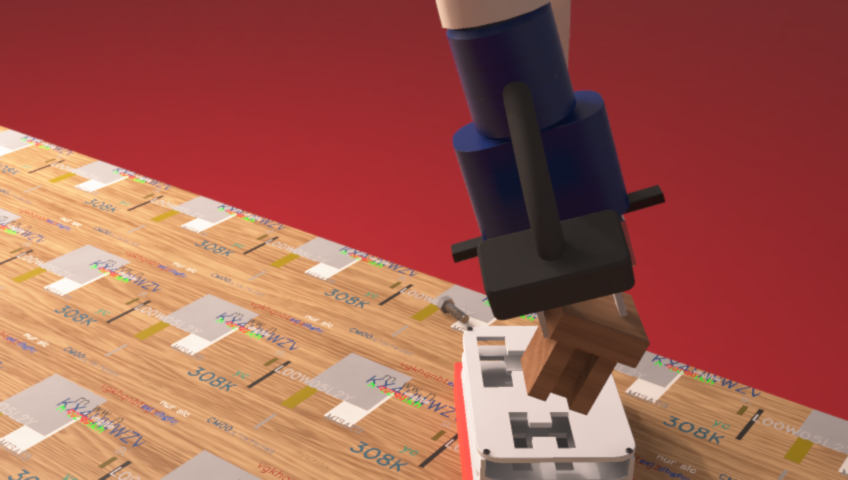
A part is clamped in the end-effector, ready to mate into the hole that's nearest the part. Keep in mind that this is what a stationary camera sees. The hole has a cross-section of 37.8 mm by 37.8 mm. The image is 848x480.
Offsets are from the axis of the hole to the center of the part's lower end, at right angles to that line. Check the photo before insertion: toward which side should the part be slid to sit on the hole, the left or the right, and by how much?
The left, 4.4 mm
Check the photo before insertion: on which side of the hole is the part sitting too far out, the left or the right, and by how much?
The right, 4.4 mm
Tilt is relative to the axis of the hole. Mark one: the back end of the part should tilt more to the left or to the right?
left
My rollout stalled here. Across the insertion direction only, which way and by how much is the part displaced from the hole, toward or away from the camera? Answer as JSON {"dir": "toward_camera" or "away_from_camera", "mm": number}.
{"dir": "toward_camera", "mm": 19.8}
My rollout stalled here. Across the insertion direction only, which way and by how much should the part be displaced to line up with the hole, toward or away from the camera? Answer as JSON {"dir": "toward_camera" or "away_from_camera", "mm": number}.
{"dir": "away_from_camera", "mm": 19.8}
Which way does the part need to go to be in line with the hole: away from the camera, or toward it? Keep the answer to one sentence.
It needs to go away from the camera.
